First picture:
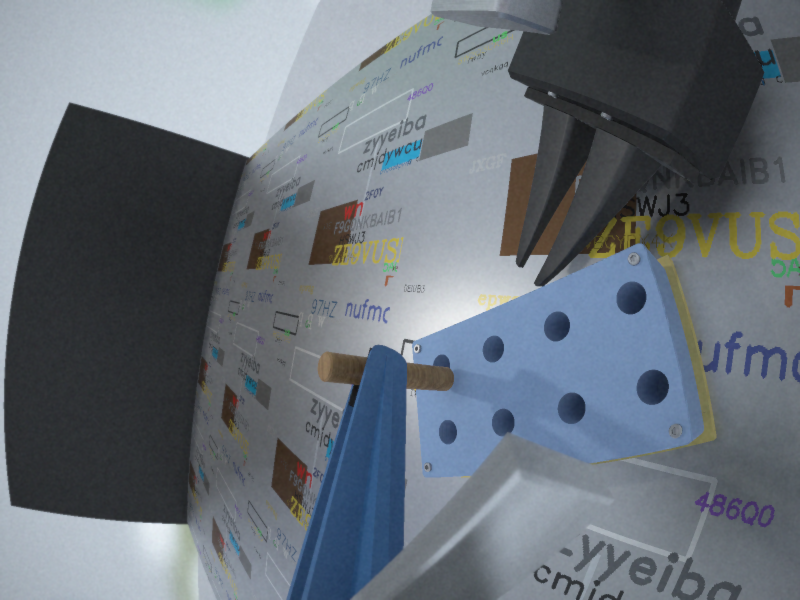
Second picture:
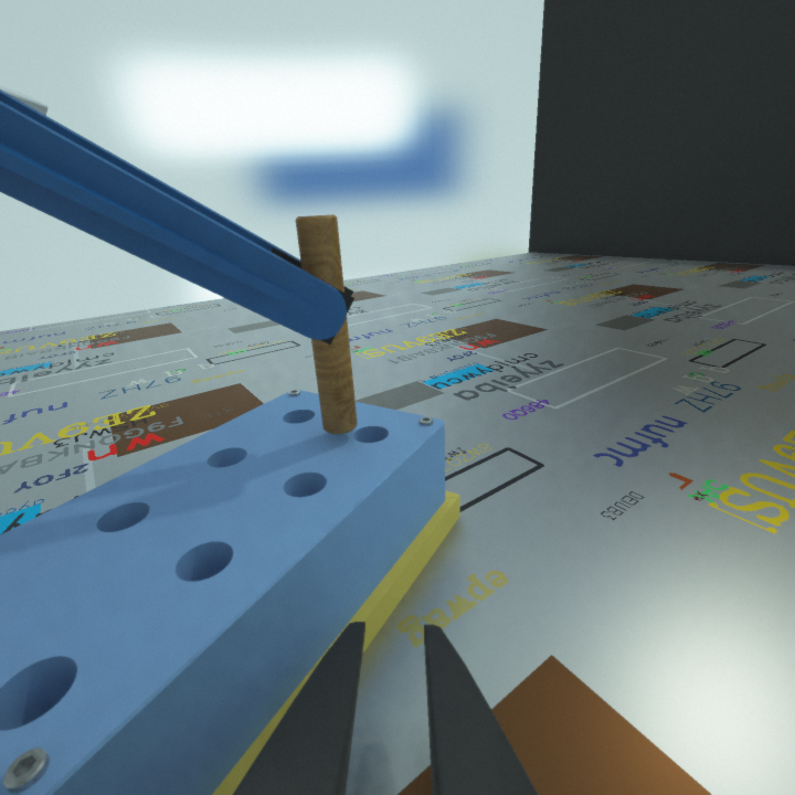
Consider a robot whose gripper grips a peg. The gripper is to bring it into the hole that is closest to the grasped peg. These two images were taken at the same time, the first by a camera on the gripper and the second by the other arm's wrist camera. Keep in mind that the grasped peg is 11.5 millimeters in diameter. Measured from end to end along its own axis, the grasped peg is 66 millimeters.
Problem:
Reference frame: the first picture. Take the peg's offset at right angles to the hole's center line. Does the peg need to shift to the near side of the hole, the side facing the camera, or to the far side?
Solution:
far
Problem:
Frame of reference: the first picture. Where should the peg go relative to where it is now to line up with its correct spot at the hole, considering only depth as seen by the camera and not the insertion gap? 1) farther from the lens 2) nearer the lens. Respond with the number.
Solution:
1
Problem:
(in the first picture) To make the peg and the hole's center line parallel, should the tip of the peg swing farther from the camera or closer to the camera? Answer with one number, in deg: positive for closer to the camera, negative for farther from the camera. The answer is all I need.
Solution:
0.0
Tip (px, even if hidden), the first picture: (446, 379)
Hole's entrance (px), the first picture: (441, 366)
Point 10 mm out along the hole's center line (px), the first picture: (426, 364)
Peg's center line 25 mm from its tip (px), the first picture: (406, 375)
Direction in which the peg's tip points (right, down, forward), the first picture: [0.77, 0.19, 0.61]
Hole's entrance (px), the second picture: (371, 434)
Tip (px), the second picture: (340, 427)
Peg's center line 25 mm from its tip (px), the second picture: (332, 355)
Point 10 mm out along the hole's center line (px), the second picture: (368, 407)
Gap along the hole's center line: 0.004 m
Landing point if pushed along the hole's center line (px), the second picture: (341, 436)
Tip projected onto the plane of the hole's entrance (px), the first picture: (451, 379)
